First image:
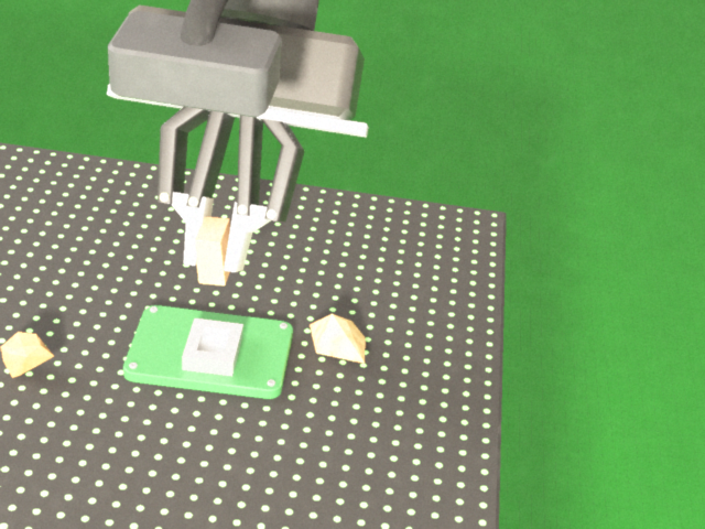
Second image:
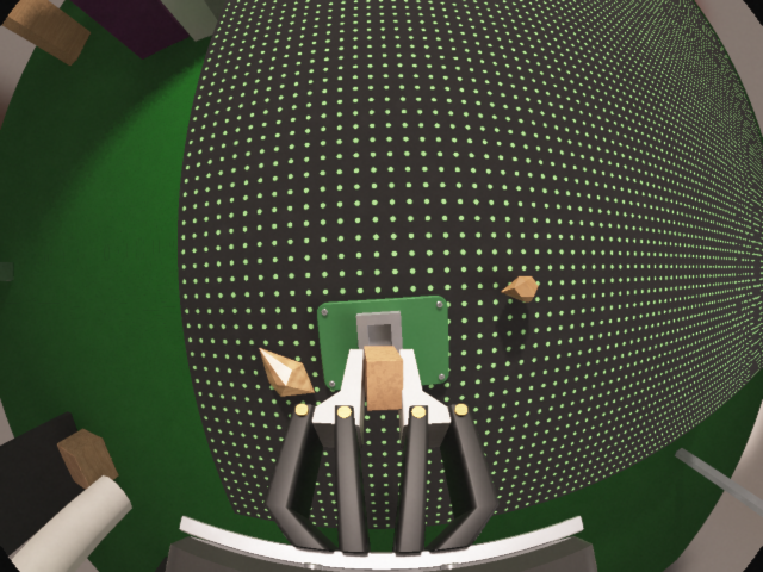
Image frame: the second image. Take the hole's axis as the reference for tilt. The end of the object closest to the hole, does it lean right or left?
It leans left.
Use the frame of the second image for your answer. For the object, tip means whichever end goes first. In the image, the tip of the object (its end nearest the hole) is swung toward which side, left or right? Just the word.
left
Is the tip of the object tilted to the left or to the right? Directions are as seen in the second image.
The tip is tilted to the left.
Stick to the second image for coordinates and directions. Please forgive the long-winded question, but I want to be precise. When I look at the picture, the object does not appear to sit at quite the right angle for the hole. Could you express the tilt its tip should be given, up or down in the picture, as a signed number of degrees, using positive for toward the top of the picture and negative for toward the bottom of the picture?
+4.8°
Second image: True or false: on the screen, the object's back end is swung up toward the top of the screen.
True
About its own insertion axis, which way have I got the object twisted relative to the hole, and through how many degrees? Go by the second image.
Clockwise, through 3.8 degrees.
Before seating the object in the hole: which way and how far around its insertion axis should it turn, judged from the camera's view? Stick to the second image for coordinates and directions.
counterclockwise 3.8°
